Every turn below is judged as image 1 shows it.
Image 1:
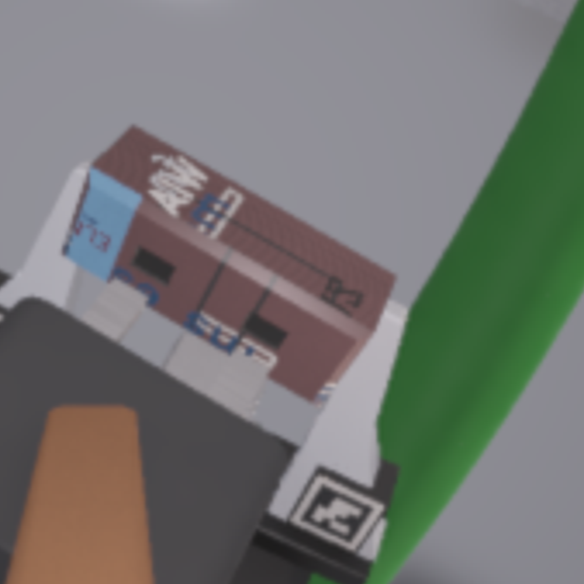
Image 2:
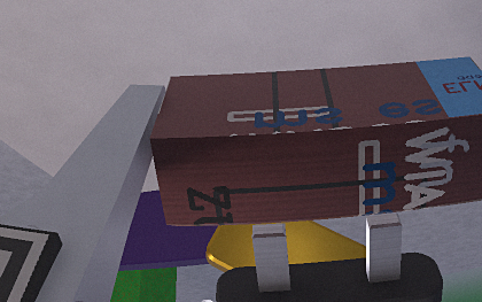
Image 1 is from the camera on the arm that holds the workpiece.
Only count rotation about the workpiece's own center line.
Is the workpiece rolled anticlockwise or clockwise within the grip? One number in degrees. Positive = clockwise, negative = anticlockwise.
18

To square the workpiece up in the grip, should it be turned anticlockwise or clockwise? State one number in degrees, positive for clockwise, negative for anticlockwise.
-18
